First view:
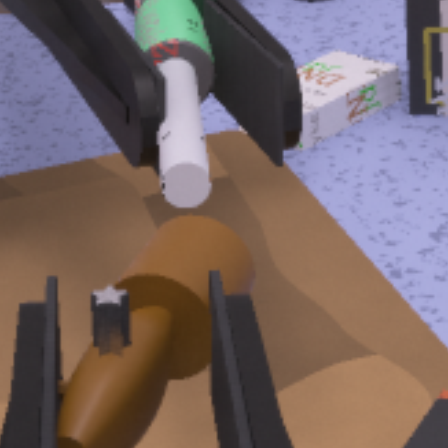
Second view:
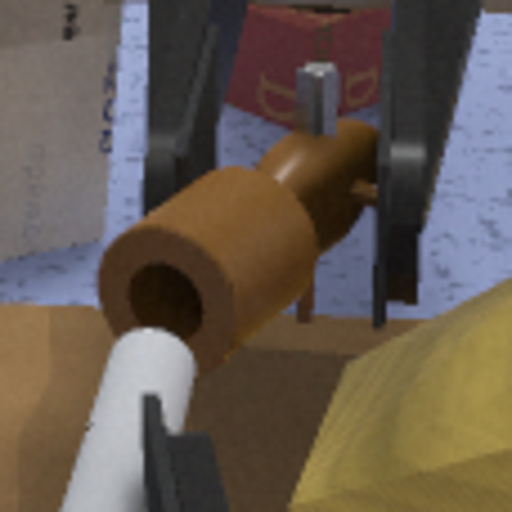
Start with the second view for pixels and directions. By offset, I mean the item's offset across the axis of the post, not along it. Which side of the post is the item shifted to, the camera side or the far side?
The far side, 3.8 mm.

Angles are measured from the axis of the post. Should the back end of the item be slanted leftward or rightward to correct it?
It should be slanted leftward.

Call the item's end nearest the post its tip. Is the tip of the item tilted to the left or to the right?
The tip is tilted to the left.
